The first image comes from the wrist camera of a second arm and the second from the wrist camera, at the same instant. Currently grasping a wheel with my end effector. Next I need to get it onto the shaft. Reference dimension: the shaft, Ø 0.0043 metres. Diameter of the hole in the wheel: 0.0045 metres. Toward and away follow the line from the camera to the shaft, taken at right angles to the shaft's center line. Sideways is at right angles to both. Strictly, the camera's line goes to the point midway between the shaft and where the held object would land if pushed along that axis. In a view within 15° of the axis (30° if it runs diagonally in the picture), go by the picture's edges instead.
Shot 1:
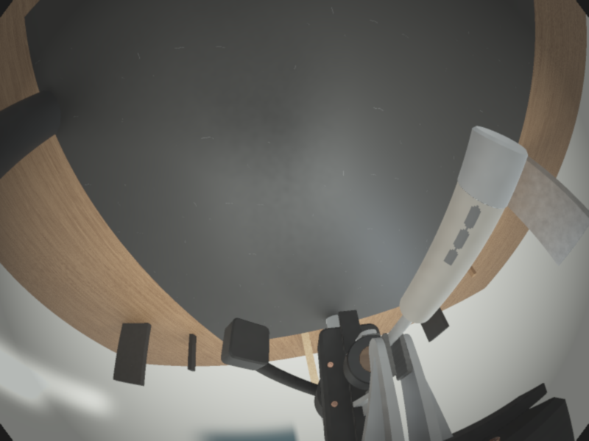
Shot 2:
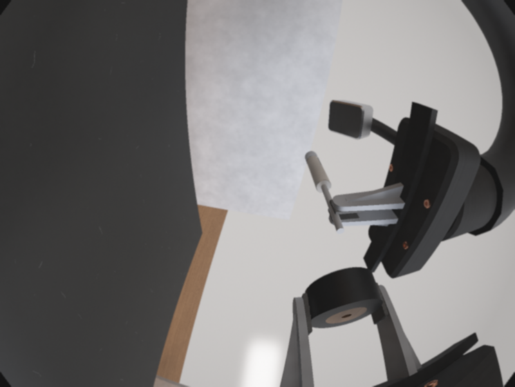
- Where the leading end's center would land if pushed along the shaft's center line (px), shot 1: [390, 341]
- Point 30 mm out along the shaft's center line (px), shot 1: [361, 369]
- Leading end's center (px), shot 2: [339, 285]
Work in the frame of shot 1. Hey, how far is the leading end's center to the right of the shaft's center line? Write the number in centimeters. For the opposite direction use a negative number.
+0.80
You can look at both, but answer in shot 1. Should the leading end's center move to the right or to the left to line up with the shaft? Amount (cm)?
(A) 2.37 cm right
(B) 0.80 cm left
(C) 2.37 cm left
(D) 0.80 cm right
B
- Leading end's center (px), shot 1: [374, 358]
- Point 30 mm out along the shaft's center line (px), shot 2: [355, 279]
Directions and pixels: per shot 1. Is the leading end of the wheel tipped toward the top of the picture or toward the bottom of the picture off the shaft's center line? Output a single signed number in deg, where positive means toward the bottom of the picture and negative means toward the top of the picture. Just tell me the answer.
-3
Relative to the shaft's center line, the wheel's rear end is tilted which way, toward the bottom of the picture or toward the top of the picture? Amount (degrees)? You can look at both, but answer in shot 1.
Down, 3 degrees
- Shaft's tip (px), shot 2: [340, 231]
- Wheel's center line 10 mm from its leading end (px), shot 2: [343, 305]
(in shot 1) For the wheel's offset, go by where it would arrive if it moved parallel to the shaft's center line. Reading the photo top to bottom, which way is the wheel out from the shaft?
Toward the top
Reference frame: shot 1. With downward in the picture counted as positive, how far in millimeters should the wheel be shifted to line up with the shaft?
+5.1 mm
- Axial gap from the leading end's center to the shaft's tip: 2.77 cm
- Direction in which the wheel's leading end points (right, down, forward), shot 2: [0.01, -0.58, 0.82]
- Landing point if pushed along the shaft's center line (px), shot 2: [328, 241]
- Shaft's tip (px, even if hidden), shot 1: [376, 353]
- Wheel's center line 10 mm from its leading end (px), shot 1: [370, 363]
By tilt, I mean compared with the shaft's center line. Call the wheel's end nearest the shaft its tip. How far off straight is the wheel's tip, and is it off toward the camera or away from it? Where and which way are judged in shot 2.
2°, toward the camera
